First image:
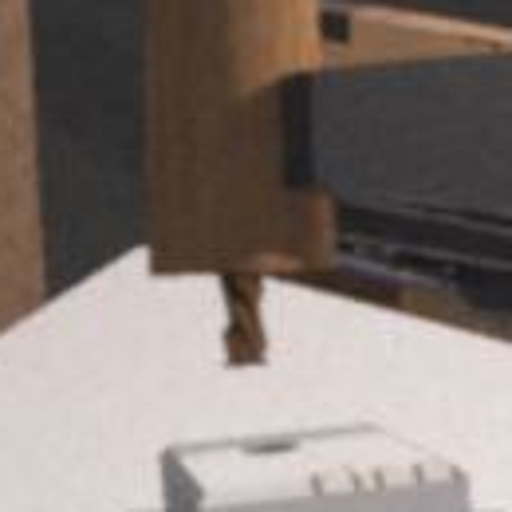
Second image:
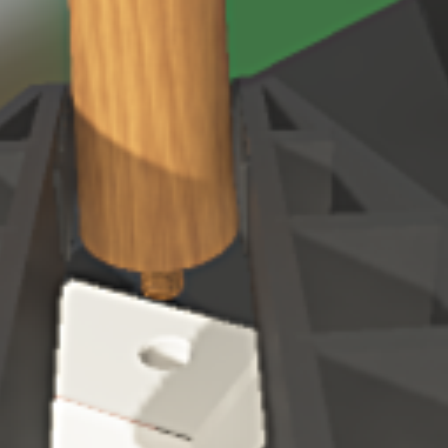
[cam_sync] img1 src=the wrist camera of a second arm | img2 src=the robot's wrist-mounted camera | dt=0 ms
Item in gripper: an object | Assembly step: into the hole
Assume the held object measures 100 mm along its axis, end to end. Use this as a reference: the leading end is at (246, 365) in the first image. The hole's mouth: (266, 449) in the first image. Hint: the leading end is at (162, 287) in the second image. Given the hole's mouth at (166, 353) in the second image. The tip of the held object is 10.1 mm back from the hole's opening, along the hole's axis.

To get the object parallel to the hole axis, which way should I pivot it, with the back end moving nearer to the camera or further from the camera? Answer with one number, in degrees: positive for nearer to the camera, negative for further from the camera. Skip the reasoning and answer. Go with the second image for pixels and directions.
-3
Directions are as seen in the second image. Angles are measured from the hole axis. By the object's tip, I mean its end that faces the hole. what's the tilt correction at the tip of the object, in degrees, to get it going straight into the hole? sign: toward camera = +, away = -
+3°
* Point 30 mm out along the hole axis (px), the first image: (246, 192)
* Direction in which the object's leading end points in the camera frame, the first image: [0.04, 0.98, 0.22]
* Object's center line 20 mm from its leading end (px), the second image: (155, 167)
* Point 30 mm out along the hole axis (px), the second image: (153, 170)
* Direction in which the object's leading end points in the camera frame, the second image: [0.01, 0.88, 0.48]
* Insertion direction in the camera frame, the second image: [0.03, 0.90, 0.43]
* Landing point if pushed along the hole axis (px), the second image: (166, 344)
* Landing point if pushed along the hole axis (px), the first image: (253, 452)
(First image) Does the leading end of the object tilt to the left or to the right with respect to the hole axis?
Left
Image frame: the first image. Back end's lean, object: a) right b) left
a
